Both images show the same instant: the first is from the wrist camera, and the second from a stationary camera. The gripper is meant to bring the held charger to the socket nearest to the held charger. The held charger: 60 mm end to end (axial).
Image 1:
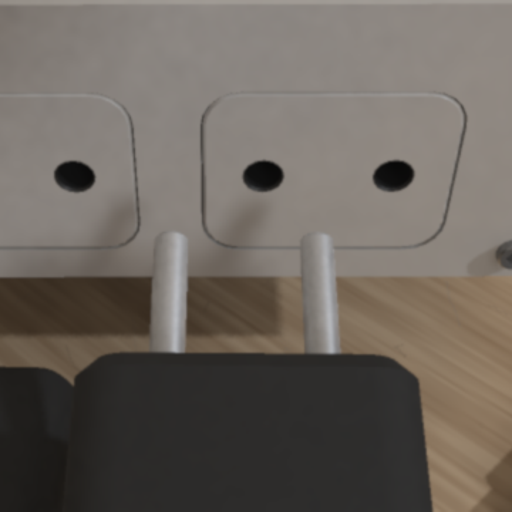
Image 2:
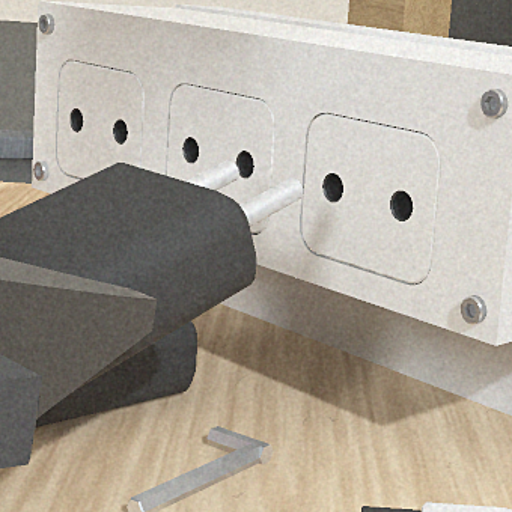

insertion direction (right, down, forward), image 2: [0.64, -0.07, 0.77]

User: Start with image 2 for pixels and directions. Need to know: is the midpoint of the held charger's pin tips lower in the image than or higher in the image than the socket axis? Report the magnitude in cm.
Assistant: 0.56 cm higher

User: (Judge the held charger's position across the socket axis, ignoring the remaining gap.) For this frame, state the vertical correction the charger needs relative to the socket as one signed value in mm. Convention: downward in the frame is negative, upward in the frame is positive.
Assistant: -5.6 mm
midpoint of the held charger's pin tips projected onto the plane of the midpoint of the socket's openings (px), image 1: [240, 163]
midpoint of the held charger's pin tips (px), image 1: [243, 237]

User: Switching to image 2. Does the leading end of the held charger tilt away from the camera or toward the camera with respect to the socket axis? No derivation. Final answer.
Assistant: toward

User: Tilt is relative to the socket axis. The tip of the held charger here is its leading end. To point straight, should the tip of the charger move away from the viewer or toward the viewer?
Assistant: away

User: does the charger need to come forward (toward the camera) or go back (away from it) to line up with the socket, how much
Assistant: forward, 11.8 mm

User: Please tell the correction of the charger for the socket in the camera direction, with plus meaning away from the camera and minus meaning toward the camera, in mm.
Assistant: -11.8 mm
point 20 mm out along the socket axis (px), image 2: [290, 205]
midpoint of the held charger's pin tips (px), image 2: [264, 178]
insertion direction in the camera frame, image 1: [0.00, -0.64, 0.77]
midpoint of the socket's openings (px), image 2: [366, 196]
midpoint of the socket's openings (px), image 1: [328, 176]

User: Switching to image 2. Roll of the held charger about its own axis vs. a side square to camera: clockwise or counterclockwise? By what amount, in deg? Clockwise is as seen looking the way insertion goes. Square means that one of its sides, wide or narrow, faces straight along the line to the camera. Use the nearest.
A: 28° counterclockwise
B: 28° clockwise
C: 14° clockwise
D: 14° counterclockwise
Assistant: B

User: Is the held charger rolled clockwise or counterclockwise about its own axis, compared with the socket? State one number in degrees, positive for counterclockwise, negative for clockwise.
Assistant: 0
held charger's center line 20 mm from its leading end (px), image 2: [182, 221]
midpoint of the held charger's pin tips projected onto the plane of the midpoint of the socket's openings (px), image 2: [322, 173]
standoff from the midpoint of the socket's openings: 1.54 cm
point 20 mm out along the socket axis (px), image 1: [343, 275]
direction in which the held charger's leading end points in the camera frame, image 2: [0.64, -0.40, 0.66]
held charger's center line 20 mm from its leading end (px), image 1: [245, 387]

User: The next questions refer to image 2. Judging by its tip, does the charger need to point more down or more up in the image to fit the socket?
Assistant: down

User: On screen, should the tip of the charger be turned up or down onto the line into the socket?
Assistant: down
